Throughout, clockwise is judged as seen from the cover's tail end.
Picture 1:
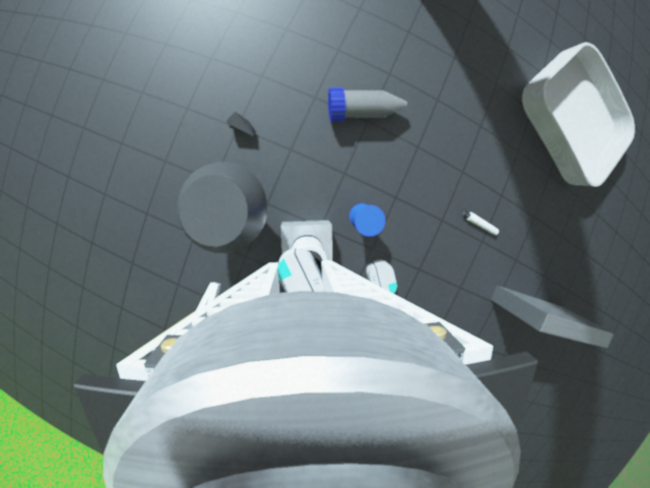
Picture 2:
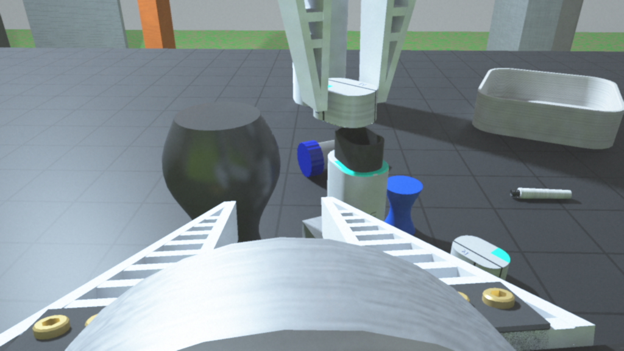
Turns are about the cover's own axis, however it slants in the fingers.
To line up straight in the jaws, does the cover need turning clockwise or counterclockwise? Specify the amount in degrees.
23° clockwise
